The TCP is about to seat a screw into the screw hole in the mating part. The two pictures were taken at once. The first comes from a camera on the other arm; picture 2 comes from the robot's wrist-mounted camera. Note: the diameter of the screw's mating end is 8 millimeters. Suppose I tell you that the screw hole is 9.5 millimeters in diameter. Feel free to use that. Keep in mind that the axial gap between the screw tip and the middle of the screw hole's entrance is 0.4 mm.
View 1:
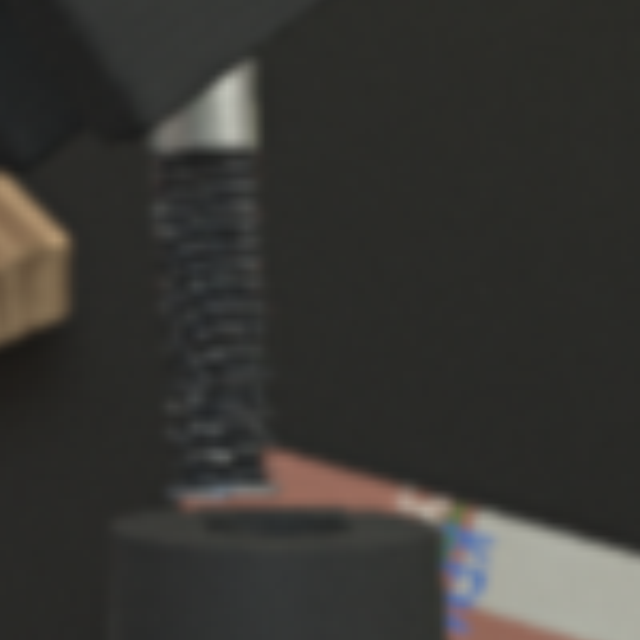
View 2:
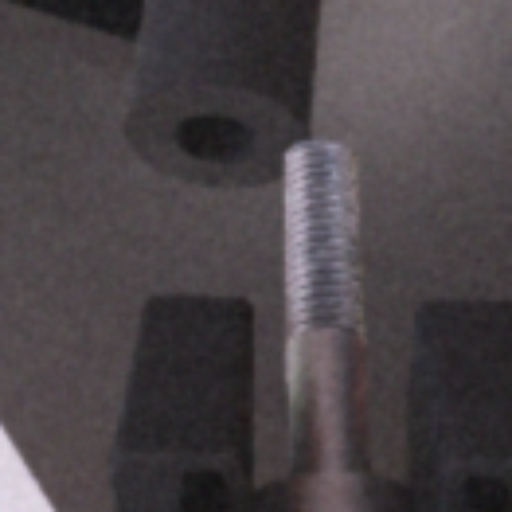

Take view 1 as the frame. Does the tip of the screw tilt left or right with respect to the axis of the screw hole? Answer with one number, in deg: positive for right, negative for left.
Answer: 2
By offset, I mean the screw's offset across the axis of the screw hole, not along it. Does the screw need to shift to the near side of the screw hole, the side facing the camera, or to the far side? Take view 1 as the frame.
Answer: near
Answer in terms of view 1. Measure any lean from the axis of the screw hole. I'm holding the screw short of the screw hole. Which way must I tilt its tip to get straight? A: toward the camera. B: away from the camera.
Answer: B
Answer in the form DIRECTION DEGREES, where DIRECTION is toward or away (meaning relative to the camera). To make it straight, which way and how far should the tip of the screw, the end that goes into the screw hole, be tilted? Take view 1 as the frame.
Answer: away 5
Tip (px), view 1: (226, 495)
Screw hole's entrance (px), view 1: (275, 525)
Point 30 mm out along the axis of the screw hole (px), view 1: (254, 34)
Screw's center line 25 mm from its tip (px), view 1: (200, 116)
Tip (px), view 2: (320, 157)
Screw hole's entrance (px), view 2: (216, 139)
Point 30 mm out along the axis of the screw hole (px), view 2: (183, 396)
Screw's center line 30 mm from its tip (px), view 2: (328, 416)
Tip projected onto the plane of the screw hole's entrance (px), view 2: (320, 153)
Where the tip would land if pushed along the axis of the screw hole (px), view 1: (226, 502)
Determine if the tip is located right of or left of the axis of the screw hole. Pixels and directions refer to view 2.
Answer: Right
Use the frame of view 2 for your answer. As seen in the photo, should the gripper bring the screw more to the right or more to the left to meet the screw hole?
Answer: It should bring it more to the left.
